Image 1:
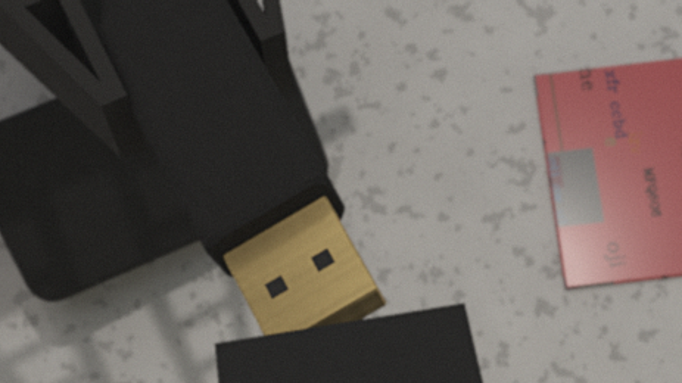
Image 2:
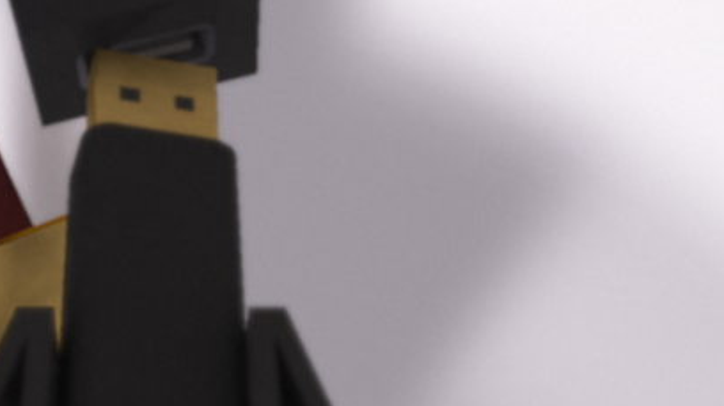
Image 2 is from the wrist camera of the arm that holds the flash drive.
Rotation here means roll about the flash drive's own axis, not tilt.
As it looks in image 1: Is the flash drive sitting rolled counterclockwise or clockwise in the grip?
Counterclockwise
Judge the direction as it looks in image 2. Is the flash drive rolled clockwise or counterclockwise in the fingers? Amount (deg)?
Clockwise, 13°
